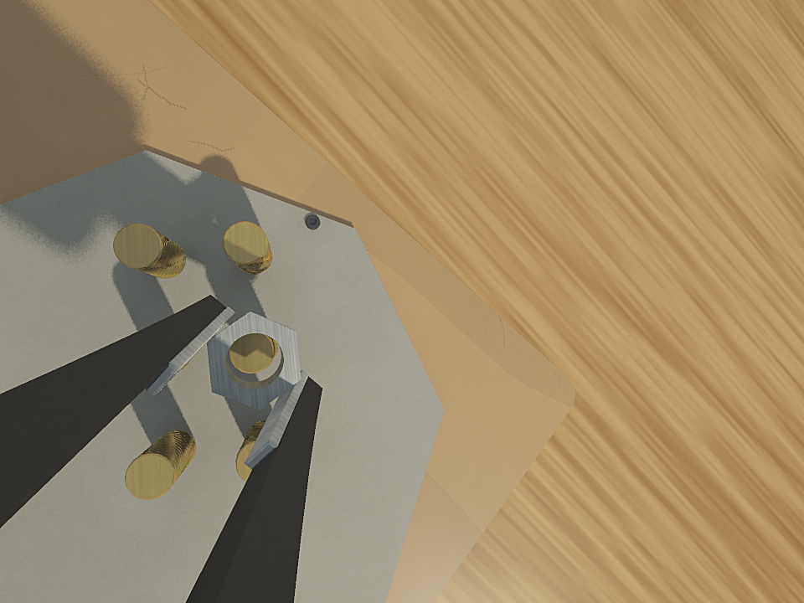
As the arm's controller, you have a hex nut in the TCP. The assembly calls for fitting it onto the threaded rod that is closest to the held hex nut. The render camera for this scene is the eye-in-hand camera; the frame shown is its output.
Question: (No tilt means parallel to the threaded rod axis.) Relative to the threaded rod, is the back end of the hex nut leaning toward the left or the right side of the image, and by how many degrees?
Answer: Toward the right side, 5 degrees
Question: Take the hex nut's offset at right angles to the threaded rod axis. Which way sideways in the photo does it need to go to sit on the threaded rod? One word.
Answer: left
